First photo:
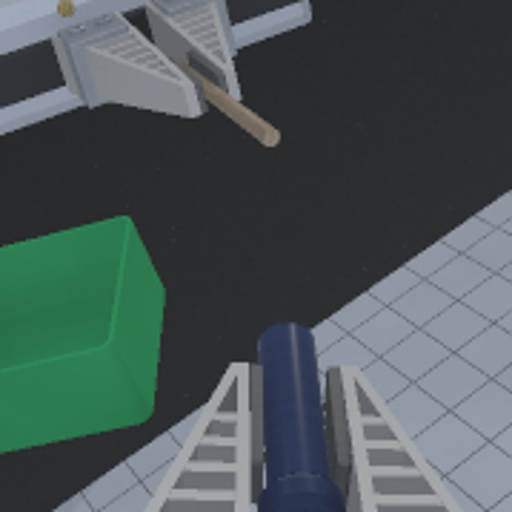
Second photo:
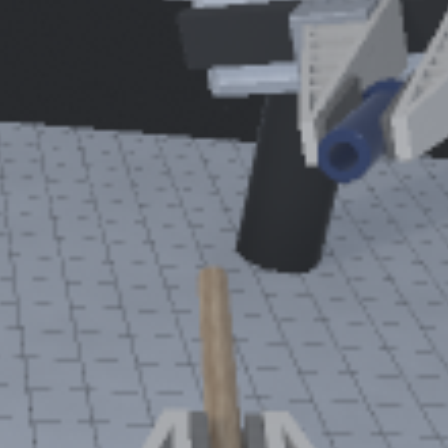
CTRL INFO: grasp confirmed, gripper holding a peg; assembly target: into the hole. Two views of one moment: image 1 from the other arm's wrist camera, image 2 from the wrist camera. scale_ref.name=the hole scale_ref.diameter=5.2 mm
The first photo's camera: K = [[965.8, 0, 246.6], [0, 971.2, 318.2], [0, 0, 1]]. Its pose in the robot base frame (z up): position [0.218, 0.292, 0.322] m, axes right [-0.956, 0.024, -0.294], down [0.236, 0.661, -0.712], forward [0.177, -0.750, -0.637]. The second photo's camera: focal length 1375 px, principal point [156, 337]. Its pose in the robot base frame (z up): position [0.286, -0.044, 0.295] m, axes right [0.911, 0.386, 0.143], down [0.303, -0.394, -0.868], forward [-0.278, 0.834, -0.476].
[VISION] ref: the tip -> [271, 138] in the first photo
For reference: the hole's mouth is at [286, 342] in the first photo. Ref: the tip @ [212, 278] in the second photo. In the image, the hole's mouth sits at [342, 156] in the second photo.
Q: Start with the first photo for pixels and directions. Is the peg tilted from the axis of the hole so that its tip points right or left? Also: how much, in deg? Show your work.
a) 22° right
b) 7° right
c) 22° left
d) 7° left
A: Tip at [271, 138]
30 mm back along its center line: [220, 99]
If it were straight, that would be at [264, 67]
The difference has a component of 47.1 px left
At about 4.24 px/mm, that's 47.1 / 4.24 = 11.1 mm
Its rear end leans asin(11.1 / 30) = 22° that way, so its tip points right
Final answer: a
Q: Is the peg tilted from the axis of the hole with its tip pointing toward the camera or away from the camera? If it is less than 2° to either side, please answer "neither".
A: Toward
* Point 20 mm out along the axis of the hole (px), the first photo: [279, 263]
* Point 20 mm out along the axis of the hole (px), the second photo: [309, 188]
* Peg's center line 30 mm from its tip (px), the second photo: [222, 413]
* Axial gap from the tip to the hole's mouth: 61.8 mm
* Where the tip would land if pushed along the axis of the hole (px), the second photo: [338, 159]
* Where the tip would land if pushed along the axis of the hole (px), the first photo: [290, 343]
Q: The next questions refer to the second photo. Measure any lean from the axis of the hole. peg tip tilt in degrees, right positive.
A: -22
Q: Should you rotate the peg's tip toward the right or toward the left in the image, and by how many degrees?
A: Toward the right, 22°
